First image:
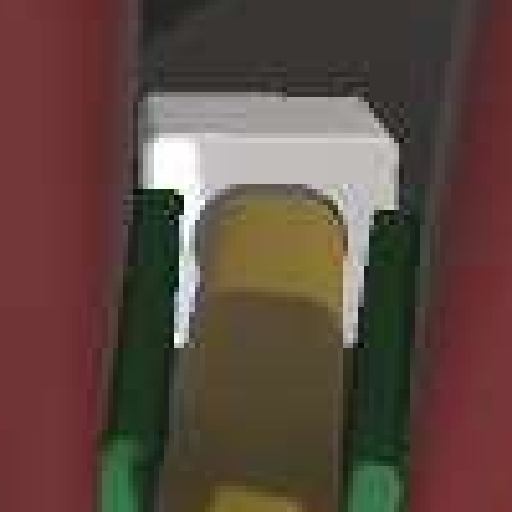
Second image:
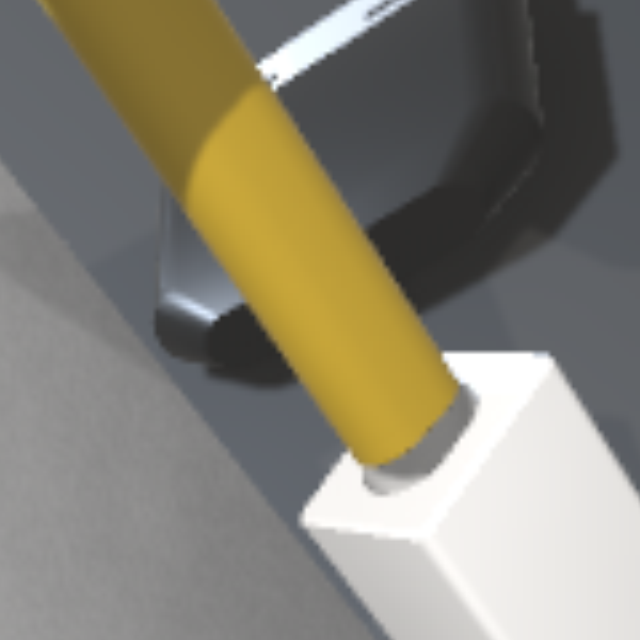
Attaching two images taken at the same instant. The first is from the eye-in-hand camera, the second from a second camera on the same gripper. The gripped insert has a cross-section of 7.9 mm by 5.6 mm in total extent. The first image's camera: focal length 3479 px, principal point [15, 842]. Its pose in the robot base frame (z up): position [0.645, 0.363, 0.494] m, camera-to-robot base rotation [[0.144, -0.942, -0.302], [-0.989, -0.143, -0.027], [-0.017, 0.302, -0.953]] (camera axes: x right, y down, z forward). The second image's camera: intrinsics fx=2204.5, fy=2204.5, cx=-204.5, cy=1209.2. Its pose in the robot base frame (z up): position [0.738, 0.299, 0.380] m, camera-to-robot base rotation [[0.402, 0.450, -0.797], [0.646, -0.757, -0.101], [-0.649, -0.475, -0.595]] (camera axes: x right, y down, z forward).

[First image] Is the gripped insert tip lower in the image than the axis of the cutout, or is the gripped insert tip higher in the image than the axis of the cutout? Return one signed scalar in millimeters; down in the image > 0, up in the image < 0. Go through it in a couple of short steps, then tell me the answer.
Leading end at [274, 243], cutout at [269, 242]
Gap along the axis ≈ 1.7 mm
Pushed straight in, it lands at [272, 239]
Its miss has a component of 3.5 px up in the image
Scale that way ≈ 17.58 px/mm
Offset = 3.5 / 17.58 = 0.2 mm
=> -0.2
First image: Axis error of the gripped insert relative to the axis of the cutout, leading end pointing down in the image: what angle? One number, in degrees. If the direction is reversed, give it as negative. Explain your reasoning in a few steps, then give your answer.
Leading end at [274, 243]
50 mm back along its center line: [249, 492]
If it were straight, that would be at [336, 403]
The difference has a component of 90.6 px down in the image
At about 22.83 px/mm, that's 90.6 / 22.83 = 4.0 mm
Its tail end leans asin(4.0 / 50) = 5° that way, so its leading end points up in the image
=> -5
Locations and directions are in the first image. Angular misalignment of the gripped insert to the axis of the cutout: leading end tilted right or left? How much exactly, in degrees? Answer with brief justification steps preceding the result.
Leading end at [274, 243]
50 mm back along its center line: [249, 492]
If it were straight, that would be at [336, 403]
The difference has a component of 84.2 px left
At about 23.14 px/mm, that's 84.2 / 23.14 = 3.6 mm
Its tail end leans asin(3.6 / 50) = 4° that way, so its leading end points right
=> right, 4 deg
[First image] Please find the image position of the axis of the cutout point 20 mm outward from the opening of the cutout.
[289, 296]
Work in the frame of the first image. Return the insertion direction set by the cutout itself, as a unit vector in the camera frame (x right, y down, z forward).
[0.02, -0.30, 0.95]
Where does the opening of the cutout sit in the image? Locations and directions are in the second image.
[419, 438]
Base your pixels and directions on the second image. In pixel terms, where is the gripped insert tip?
[407, 422]
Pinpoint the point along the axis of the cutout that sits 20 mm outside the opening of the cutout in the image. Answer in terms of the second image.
[256, 206]
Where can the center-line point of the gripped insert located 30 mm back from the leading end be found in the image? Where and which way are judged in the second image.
[145, 27]
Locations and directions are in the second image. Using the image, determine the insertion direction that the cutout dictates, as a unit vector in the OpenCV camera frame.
[0.65, 0.47, 0.59]
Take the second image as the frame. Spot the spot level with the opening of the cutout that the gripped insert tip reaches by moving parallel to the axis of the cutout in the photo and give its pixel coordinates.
[420, 440]
